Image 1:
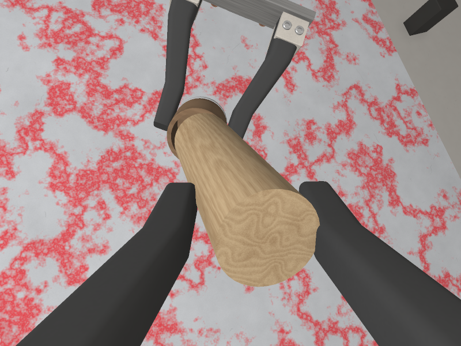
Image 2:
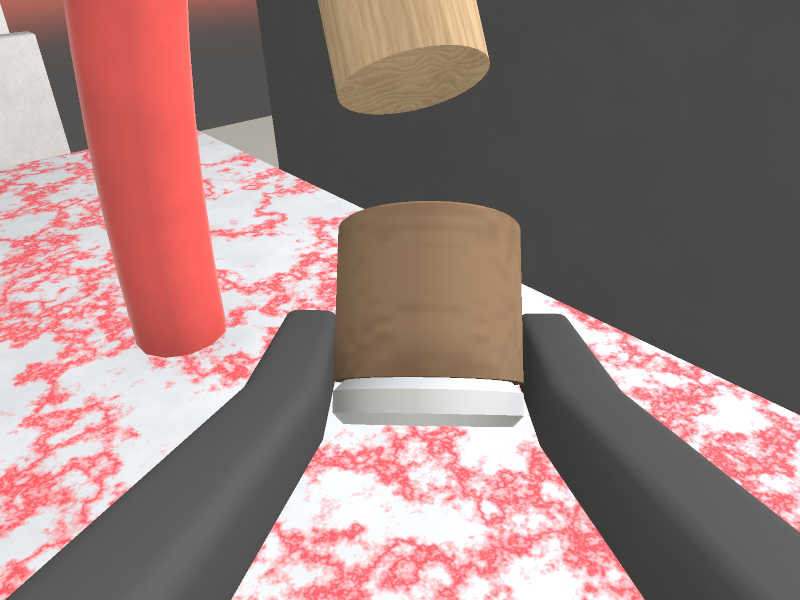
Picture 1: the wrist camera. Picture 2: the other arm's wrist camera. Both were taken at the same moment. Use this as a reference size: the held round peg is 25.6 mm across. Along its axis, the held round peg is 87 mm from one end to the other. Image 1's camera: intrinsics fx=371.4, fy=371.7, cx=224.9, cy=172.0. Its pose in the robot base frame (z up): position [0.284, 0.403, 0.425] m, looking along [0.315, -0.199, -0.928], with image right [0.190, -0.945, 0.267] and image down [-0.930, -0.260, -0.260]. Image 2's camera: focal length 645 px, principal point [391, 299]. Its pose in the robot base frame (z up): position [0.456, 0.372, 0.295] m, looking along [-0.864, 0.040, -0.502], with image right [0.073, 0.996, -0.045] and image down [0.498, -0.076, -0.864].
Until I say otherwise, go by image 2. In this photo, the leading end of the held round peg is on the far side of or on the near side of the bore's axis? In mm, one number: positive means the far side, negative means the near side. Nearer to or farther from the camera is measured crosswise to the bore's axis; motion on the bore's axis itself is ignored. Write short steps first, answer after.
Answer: Image 2: tip at [413, 83], bore at [428, 229]
Image 1: tip at [203, 141], bore at [196, 137]
Let g be the gap along the axis, d the offset away from image 2's camera, and s the offset to the right in image 2
s ≈ -2.7 mm
In image 2 it looks 24.1 mm out along the axis: 0.96 g - 0.29 d = 24.1
In image 1 it looks 0.8 mm out along the axis: 0.3 g + 0.95 d - 0.09 s = 0.8
Solving: g = 23.1 mm, d = -6.7 mm
Answer: -6.7
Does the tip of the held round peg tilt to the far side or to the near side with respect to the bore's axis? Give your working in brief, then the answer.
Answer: Tip at [413, 83]
10 mm back along its center line: [401, 25]
If it were straight, that would be at [414, 28]
The difference has a component of 4.4 px to the near side
At about 3.56 px/mm, that's 4.4 / 3.56 = 1.2 mm
Its back end leans asin(1.2 / 10) = 7° that way, so its tip points to the far side
Answer: far side
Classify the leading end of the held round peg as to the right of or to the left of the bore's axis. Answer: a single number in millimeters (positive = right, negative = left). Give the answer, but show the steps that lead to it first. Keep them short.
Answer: Tip at [413, 83], bore at [428, 229]
Gap along the axis ≈ 23.1 mm
Pushed straight in, it lands at [411, 217]
Its miss has a component of 16.6 px left
Scale that way ≈ 6.1 px/mm
Offset = 16.6 / 6.1 = 2.7 mm
Answer: -2.7
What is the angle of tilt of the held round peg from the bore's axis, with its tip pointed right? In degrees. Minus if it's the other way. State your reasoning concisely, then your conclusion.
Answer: Tip at [413, 83]
10 mm back along its center line: [401, 25]
If it were straight, that would be at [414, 28]
The difference has a component of 12.6 px left
At about 5.97 px/mm, that's 12.6 / 5.97 = 2.1 mm
Its back end leans asin(2.1 / 10) = 12° that way, so its tip points right
Answer: +12
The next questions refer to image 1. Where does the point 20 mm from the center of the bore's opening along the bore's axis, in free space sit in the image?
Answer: [192, 150]
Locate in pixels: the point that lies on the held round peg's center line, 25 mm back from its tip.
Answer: [214, 158]
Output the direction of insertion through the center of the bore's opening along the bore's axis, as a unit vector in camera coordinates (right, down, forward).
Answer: [0.01, -0.38, 0.93]
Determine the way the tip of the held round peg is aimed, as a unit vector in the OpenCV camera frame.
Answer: [-0.23, -0.34, 0.91]
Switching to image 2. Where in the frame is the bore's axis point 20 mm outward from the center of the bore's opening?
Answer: [429, 119]
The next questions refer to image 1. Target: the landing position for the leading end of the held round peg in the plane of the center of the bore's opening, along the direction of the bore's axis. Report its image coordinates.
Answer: [206, 127]
